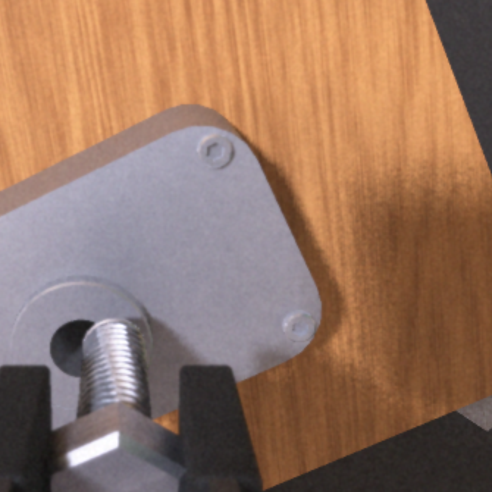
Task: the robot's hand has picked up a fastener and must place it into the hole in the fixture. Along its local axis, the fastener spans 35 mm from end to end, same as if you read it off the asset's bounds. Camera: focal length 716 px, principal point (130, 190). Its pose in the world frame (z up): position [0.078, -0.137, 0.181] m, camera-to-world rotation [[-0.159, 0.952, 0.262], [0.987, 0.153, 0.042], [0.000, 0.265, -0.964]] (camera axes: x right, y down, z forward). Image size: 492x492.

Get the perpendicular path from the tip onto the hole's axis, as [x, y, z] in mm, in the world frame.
[5.7, -4.9, 0.0]

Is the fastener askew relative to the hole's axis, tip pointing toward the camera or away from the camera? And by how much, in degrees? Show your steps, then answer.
If it were straight, the fastener would be seen about 28° from end-on
It's seen about 29° from end-on
Its back end leans 29 - 28 = 1° away from the camera, so its tip points toward the camera
=> Toward, 1°

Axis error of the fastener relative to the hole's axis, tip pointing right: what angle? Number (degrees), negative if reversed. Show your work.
Tip at (114, 345)
30 mm back along its center line: (113, 474)
If it were straight, that would be at (108, 468)
The difference has a component of 5.6 px right
At about 8.64 px/mm, that's 5.6 / 8.64 = 0.6 mm
Its back end leans asin(0.6 / 30) = 1° that way, so its tip points left
=> -1

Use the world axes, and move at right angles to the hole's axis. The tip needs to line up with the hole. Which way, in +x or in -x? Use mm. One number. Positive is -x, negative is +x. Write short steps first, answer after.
Move right ≈ -5.2 mm, along [-0.06, 1.00, 0.00]
Move away from the camera ≈ 5.4 mm, along [1.00, 0.06, 0.00]
x: -5.2 × -0.06 + 5.4 × 1.0 = 5.7 mm
=> -5.7

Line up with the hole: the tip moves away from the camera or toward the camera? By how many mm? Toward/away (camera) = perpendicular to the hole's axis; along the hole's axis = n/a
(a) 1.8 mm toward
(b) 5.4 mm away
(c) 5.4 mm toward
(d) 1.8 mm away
b

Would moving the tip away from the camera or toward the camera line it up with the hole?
Away

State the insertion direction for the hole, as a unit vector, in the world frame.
[0.00, 0.00, -1.00]

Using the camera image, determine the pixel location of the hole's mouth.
(81, 349)

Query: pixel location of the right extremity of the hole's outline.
(113, 351)

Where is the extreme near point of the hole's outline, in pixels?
(84, 319)

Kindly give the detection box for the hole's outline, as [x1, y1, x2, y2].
[49, 319, 113, 377]

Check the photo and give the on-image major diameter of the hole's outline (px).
64 px

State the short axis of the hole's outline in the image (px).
58 px

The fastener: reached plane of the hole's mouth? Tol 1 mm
No

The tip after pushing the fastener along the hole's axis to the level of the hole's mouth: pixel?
(115, 322)
